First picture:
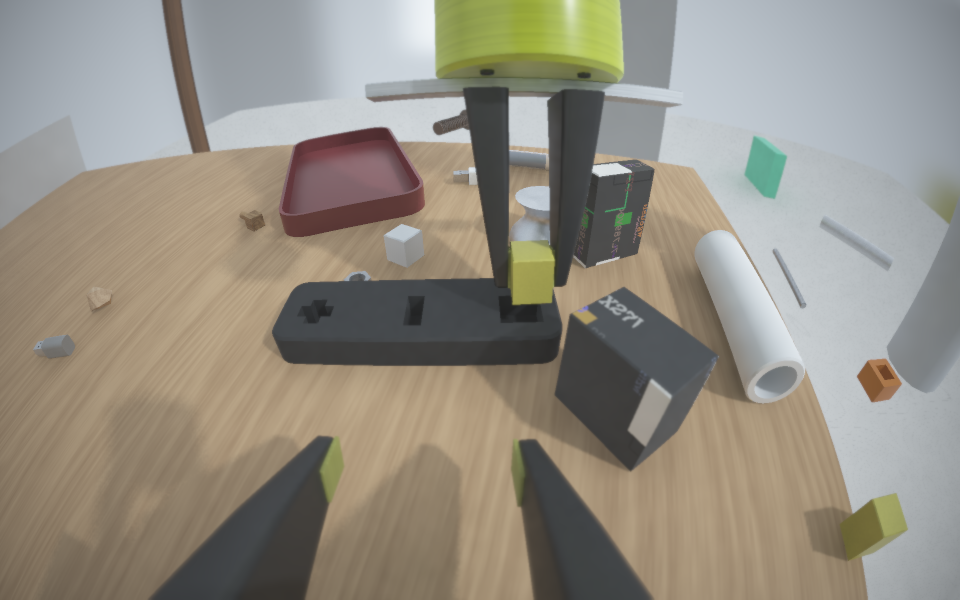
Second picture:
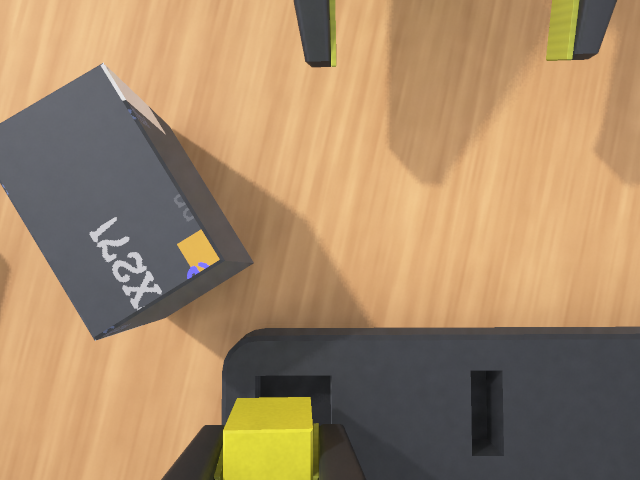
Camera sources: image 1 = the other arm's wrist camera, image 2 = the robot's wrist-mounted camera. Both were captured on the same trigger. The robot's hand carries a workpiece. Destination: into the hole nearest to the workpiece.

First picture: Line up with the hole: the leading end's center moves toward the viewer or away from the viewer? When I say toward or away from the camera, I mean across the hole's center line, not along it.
Toward

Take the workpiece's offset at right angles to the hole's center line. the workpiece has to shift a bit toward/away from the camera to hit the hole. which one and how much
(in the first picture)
toward, 2.7 mm

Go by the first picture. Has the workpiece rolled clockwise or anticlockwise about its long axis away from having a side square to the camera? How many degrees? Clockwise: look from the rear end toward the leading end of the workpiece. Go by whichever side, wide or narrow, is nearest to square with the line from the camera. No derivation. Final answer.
Anticlockwise, 8°

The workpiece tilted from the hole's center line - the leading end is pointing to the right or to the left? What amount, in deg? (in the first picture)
Right, 2°
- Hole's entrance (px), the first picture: (520, 308)
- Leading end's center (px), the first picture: (530, 292)
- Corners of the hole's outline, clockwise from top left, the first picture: (498, 295), (538, 295), (543, 322), (500, 322)
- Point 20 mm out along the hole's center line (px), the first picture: (523, 269)
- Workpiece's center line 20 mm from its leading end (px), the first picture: (531, 251)
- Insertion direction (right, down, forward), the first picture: [0.02, 0.79, 0.62]
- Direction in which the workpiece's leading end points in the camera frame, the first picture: [0.06, 0.80, 0.59]
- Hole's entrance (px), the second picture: (293, 414)
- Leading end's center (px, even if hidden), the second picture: (273, 433)
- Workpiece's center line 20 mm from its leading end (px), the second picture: (268, 473)
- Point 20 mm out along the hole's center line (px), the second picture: (288, 445)
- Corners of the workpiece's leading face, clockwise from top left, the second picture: (239, 399), (308, 398), (308, 467), (238, 469)
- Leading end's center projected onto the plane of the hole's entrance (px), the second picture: (276, 424)
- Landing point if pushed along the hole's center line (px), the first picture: (528, 305)

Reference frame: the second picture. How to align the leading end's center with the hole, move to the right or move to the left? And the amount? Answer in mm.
Right, 3.4 mm

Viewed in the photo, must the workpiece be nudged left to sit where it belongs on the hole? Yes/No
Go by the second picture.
No
